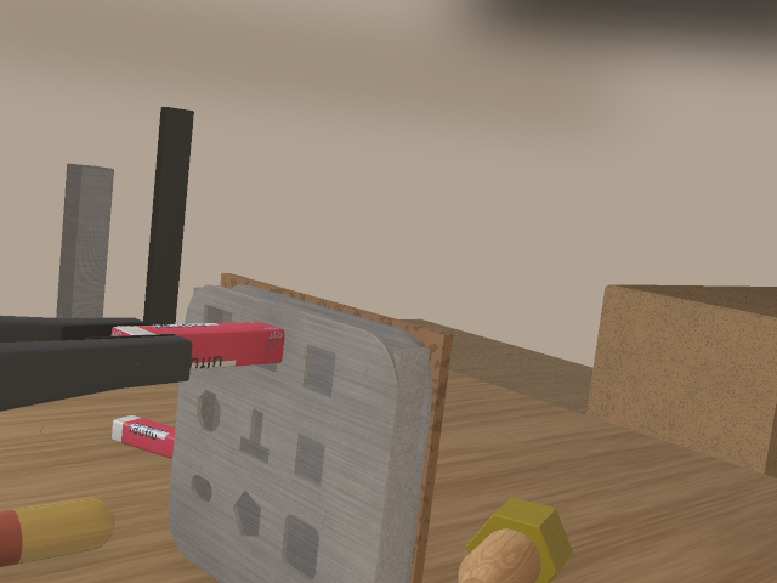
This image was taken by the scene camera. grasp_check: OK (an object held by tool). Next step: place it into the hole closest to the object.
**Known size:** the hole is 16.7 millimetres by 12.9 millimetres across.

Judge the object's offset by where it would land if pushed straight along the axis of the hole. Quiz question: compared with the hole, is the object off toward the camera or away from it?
Toward it

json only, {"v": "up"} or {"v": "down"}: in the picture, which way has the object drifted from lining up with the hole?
{"v": "up"}
